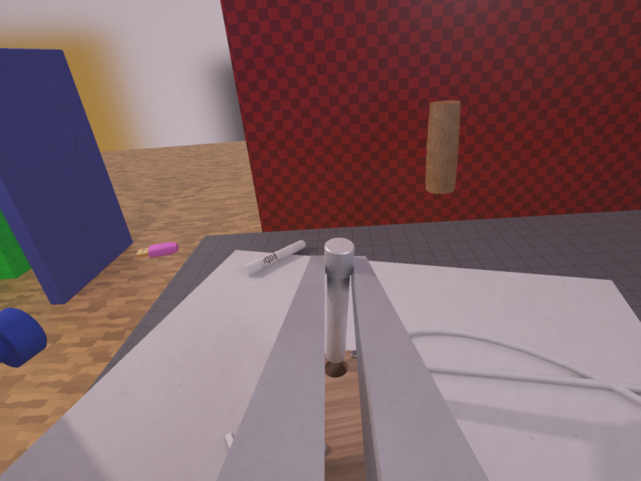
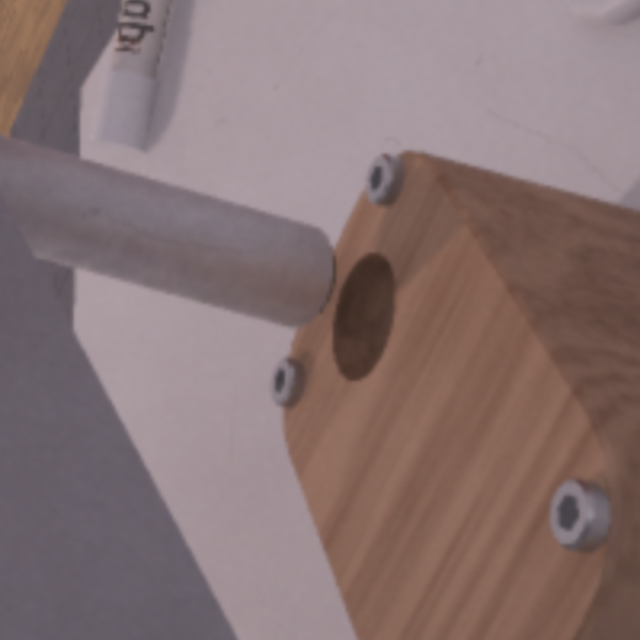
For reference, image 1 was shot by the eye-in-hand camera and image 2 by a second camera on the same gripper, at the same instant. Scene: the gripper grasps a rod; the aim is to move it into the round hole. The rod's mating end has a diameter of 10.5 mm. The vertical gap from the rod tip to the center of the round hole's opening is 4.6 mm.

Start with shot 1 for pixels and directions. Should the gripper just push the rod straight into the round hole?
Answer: No. Swing the rod's back end 5.2 degrees to the left and 5.9 degrees further from the camera, pivoting on its leading end. Move the rod 4 mm nearer to the camera. Then guide it straight in.
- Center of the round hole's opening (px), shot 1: [336, 367]
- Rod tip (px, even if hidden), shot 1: [335, 356]
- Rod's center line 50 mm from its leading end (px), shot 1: [338, 284]
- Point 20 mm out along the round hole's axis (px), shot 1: [333, 339]
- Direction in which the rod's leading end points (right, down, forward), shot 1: [-0.01, 0.85, 0.53]
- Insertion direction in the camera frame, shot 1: [0.08, 0.89, 0.45]
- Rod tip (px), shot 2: [312, 279]
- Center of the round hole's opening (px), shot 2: [363, 316]
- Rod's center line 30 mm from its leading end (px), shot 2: [43, 203]
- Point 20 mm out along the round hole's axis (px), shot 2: [172, 266]
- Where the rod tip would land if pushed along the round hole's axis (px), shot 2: [355, 291]
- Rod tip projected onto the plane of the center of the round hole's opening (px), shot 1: [336, 362]

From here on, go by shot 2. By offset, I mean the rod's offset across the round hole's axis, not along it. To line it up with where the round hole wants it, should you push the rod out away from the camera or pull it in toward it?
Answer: Pull in

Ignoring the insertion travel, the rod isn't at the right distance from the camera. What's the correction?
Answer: Bring it closer to the camera.
